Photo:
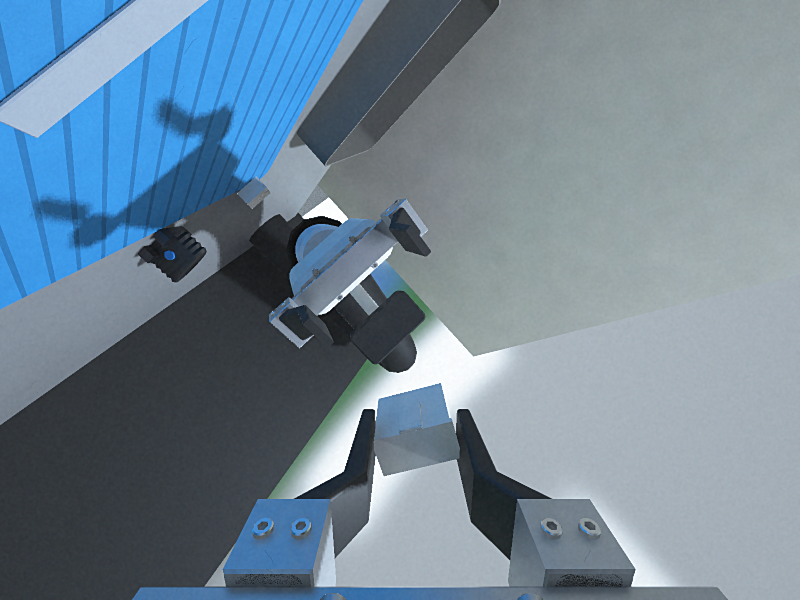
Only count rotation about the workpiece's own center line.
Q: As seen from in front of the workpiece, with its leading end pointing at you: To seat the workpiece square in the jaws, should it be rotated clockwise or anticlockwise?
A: Anticlockwise
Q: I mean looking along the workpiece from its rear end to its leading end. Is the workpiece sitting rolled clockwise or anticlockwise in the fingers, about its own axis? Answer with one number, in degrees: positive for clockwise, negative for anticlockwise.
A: -16
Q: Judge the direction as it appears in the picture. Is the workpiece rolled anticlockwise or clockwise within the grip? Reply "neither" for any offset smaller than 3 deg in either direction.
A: Anticlockwise
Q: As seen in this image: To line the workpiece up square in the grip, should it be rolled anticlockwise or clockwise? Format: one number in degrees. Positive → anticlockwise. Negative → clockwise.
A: -16
